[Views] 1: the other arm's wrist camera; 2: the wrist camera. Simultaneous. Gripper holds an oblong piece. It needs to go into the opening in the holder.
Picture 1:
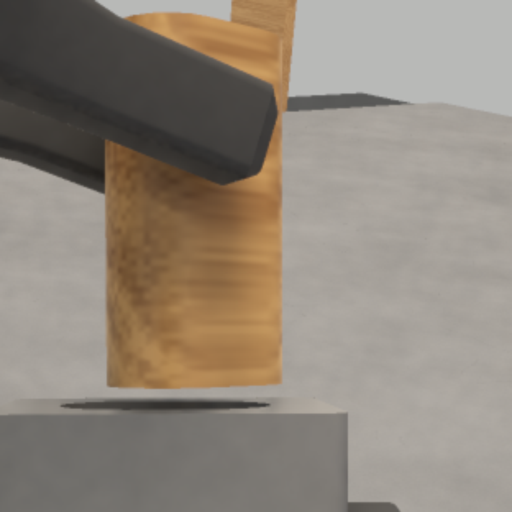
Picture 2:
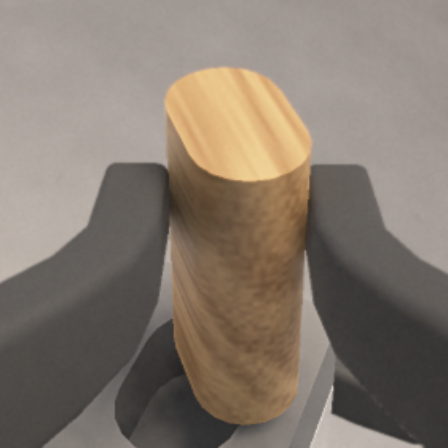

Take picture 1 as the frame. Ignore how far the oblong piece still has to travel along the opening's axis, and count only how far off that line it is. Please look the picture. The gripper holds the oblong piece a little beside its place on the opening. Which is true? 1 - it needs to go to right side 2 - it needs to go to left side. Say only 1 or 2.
2
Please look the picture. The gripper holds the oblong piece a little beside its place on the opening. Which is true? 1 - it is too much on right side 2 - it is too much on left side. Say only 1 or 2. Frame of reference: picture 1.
1
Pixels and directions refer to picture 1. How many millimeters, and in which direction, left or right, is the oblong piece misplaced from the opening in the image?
3.4 mm, right
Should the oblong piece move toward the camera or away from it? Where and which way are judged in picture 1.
away
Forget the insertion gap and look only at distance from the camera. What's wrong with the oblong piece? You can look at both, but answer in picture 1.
Too close to the camera.
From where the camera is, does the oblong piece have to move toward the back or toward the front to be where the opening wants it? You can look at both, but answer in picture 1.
back
